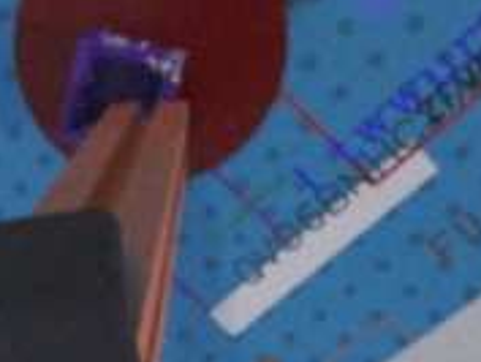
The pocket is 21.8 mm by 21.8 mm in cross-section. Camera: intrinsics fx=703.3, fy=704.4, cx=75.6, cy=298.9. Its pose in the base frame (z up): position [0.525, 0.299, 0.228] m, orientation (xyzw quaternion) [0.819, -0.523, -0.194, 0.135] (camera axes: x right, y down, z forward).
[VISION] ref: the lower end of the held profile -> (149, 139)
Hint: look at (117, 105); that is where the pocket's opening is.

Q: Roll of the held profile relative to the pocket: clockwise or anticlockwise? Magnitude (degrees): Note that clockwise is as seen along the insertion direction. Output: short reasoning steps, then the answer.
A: Across its leading end, its midline runs from (113, 140) to (186, 139)
Matched to the pocket, that would run from (114, 129) to (184, 149)
So it's rolled about 16° anticlockwise
Final answer: Anticlockwise, 16°
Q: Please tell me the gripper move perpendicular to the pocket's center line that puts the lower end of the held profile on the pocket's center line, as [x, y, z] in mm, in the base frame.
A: [4.5, 11.8, 0.0]
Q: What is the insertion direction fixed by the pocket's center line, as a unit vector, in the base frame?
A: [0.00, 0.00, -1.00]
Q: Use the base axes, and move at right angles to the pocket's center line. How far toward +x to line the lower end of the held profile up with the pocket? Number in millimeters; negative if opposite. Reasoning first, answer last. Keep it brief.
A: Move to the right ≈ -9.2 mm, along [0.38, -0.92, 0.00]
Move toward the bottom of the picture ≈ -8.7 mm, along [-0.92, -0.38, 0.00]
x: -9.2 × 0.38 + -8.7 × -0.92 = 4.5 mm
Final answer: +4.5
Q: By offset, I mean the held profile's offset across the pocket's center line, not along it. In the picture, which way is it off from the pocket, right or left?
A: right
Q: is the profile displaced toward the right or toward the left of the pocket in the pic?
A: toward the right
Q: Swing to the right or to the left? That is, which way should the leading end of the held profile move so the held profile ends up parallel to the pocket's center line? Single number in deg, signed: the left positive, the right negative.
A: 0
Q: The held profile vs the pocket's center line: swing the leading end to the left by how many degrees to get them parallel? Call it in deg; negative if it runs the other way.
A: 0
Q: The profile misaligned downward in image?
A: Yes
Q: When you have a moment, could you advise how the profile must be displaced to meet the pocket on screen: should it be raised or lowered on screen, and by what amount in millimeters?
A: Raised, 8.7 mm
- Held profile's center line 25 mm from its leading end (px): (140, 162)
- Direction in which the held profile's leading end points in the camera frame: [0.18, -0.42, 0.89]
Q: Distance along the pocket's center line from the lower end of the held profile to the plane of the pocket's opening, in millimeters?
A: Hard to tell from nearly end-on: roughly 0 to 12 mm. A side view would help.
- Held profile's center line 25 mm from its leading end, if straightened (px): (140, 162)
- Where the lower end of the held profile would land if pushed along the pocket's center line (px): (149, 138)
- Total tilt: 0°
